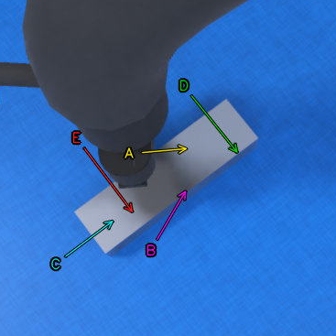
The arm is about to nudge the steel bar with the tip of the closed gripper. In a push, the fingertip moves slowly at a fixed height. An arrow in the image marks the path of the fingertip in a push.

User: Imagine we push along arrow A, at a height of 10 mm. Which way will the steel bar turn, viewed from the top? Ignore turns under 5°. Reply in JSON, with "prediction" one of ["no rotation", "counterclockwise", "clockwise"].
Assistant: {"prediction": "clockwise"}
